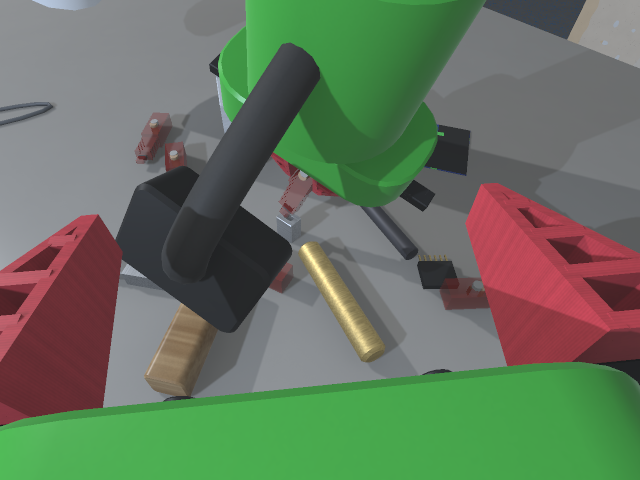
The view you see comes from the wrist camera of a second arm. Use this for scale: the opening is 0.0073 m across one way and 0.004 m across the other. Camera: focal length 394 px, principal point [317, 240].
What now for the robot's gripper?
Tilt the held component's tail end 24° left and 3° away from the camera, pivoting on its leading end. Roll it 4° clockwise, as seen from its tail end. Move the held component 2.9 mm right and 1.9 mm towards the camera. Then slide it straight in.
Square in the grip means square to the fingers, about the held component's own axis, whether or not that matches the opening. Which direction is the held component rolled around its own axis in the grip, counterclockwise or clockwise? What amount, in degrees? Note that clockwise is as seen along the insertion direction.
Unclear from this view: somewhere between 23° clockwise and 9° counterclockwise. A closer look or another angle would help.
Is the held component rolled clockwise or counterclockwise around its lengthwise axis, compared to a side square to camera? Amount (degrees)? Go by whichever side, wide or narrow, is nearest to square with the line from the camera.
Hard to tell from this view: probably between 34° clockwise and 2° clockwise. A closer look or another angle would help.
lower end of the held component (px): [284, 213]
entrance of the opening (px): [288, 217]
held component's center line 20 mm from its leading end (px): [296, 194]
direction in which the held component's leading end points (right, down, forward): [-0.44, 0.58, 0.69]
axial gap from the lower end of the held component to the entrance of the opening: 1.4 mm
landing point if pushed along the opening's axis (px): [284, 215]
